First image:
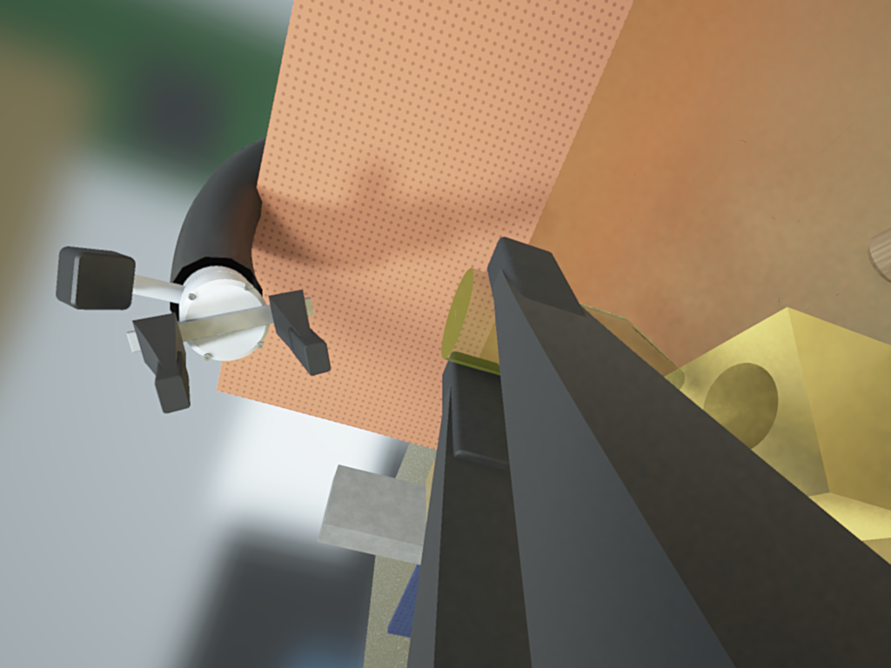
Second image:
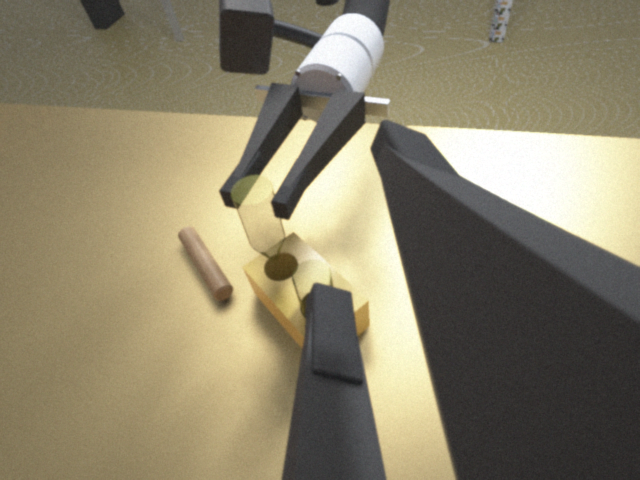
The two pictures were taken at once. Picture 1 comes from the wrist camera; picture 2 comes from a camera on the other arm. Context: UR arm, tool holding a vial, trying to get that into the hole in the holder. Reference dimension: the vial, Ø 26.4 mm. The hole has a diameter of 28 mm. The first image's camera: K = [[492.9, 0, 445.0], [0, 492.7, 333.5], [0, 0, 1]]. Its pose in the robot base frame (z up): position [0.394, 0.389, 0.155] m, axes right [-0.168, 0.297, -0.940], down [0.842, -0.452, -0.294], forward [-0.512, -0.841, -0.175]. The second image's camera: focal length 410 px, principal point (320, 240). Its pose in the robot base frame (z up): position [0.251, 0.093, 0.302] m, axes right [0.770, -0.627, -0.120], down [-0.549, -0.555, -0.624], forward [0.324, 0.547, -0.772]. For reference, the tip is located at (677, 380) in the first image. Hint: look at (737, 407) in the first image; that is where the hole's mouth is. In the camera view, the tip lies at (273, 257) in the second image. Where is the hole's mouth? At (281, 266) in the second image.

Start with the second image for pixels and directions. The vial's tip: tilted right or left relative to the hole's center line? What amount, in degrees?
1° left
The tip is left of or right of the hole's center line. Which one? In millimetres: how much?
3.1 mm left
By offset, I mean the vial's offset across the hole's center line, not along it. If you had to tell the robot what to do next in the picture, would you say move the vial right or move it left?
I'd say move it right.
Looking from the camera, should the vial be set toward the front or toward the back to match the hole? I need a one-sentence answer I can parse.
It should be set toward the back.
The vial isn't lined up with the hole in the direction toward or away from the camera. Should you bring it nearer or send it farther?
Farther
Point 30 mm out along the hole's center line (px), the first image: (650, 379)
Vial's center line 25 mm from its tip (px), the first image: (603, 358)
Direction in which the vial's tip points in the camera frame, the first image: [0.94, 0.28, 0.17]
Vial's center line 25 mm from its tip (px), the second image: (266, 236)
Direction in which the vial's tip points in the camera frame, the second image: [0.10, 0.63, 0.77]
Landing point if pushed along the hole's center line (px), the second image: (278, 271)
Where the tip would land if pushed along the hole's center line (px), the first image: (729, 397)
